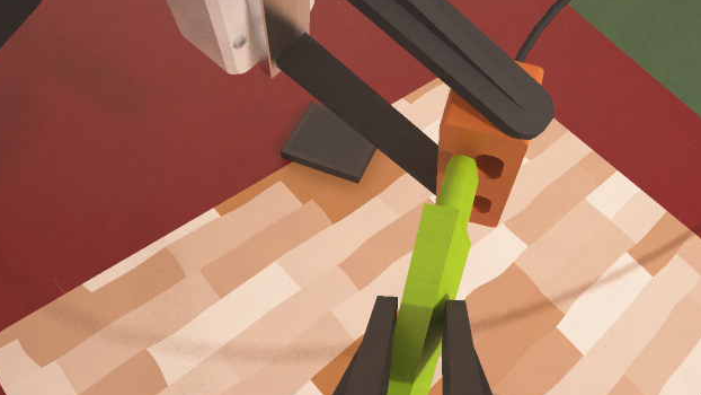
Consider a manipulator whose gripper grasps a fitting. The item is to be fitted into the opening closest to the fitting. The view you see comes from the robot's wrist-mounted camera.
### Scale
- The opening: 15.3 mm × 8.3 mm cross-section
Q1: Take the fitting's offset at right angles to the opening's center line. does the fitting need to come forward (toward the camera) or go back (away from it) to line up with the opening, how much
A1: back, 1 mm
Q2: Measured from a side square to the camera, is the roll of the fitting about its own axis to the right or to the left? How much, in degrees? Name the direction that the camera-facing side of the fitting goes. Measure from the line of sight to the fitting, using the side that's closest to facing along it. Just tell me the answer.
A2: Left, 13°
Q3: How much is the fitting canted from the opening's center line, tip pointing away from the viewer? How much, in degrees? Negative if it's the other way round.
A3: 0
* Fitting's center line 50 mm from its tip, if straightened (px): [418, 344]
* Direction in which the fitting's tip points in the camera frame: [0.23, -0.90, 0.36]
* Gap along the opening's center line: 2 mm
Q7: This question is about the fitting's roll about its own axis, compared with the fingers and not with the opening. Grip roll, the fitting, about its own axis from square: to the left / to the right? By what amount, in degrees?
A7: Left, 12°
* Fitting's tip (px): [465, 165]
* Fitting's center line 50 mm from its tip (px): [418, 344]
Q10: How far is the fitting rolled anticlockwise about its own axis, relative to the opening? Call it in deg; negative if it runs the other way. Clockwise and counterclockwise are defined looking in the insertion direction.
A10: 11
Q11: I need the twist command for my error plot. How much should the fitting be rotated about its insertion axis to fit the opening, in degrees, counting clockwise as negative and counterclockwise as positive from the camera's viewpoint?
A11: -11°
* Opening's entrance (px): [488, 167]
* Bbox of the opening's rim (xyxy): [472, 154, 504, 179]
